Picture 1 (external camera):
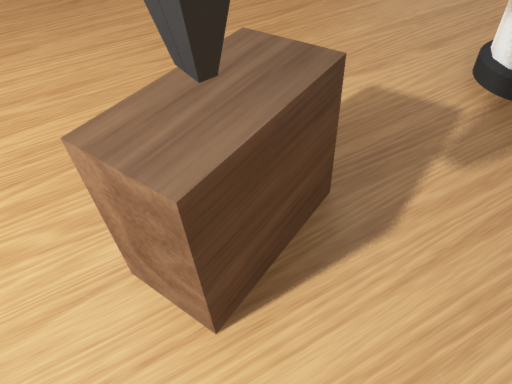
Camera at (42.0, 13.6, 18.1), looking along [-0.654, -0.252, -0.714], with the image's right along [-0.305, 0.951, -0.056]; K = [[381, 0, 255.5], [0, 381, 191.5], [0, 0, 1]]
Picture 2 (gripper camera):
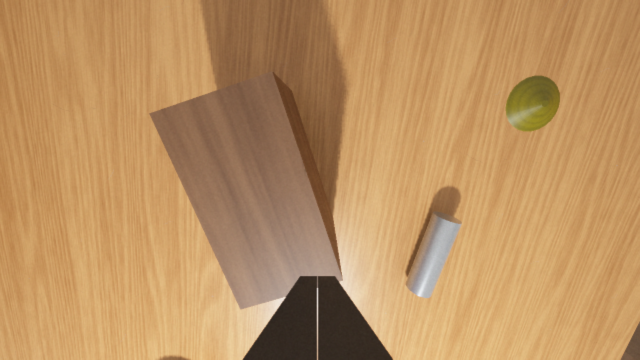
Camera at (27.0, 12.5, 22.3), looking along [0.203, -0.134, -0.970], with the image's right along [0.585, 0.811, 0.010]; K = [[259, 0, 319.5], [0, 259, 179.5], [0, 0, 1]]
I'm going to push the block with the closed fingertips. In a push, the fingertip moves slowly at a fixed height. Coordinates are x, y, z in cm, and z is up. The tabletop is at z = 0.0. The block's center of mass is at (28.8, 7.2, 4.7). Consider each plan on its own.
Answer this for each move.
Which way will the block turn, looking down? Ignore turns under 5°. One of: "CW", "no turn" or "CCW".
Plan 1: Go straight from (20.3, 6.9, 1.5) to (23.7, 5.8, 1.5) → CCW
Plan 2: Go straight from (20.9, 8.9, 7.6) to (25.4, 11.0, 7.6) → CW
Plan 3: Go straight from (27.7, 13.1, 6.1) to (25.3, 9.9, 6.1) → CCW
